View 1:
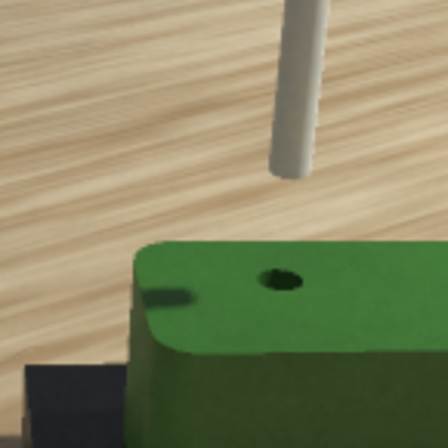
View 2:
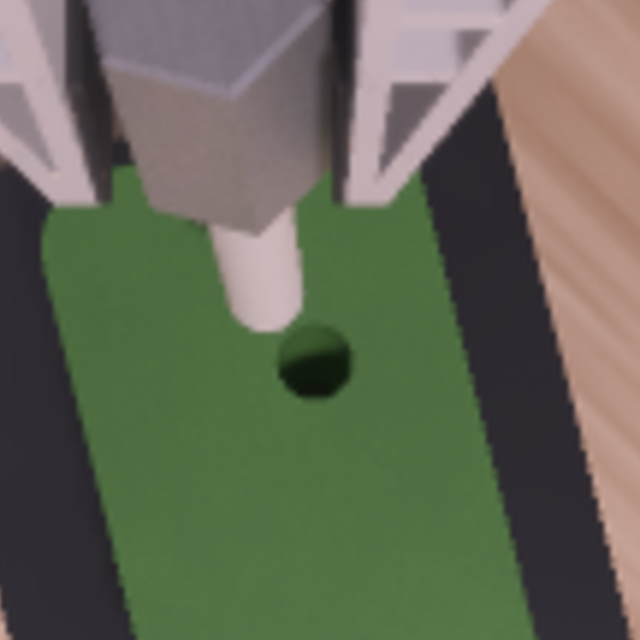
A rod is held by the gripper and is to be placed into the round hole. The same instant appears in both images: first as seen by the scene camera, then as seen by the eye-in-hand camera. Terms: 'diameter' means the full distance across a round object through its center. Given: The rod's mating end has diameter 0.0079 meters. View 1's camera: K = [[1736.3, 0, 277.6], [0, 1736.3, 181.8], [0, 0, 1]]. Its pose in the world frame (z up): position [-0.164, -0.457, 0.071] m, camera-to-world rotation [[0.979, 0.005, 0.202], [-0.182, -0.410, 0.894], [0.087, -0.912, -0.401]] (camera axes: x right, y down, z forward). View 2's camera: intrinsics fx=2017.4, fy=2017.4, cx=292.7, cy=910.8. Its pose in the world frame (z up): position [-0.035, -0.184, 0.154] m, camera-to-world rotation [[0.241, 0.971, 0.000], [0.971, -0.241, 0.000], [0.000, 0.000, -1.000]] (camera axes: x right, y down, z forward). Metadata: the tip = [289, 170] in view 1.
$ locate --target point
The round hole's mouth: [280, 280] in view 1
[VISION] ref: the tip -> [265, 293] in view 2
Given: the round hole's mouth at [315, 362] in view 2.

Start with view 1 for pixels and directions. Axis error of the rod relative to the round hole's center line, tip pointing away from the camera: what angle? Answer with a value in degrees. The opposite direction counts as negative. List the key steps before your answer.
If it were straight, the rod would be seen about 67° from end-on
It's seen about 64° from end-on
Its back end leans 67 - 64 = 3° toward the camera, so its tip points away from the camera
So: 3
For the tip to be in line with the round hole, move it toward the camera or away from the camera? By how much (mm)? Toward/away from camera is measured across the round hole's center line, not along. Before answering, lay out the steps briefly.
View 1: tip at [289, 170], round hole at [280, 280]
View 2: tip at [265, 293], round hole at [315, 362]
Let g be the gap along the axis, d the offset away from view 1's camera, and s the offset to the right in view 1
s ≈ -0.3 mm
In view 1 it looks 20.2 mm out along the axis: 0.89 g + 0.45 d = 20.2
In view 2 it looks -5.4 mm across the axis (right is positive): 1.0 d + 0.05 s = -5.4
Solving: g = 25.4 mm, d = -5.4 mm
So: Away, 5.4 mm
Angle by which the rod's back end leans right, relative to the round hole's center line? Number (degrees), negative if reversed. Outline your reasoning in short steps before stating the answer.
Tip at [289, 170]
30 mm back along its center line: [305, 17]
If it were straight, that would be at [304, 14]
The difference has a component of 0.8 px right
At about 5.68 px/mm, that's 0.8 / 5.68 = 0.1 mm
Its back end leans asin(0.1 / 30) = 0° that way
So: 0
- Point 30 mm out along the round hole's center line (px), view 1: [294, 135]
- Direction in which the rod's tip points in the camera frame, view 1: [-0.09, 0.89, 0.44]
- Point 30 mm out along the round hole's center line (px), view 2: [318, 281]
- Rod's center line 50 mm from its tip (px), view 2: [227, 103]
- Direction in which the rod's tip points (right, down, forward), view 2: [0.05, -0.01, 1.00]
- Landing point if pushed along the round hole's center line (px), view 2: [268, 360]
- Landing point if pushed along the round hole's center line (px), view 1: [277, 292]
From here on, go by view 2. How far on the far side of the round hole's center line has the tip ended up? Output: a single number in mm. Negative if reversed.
0.2
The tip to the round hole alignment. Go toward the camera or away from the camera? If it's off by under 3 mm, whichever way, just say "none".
none
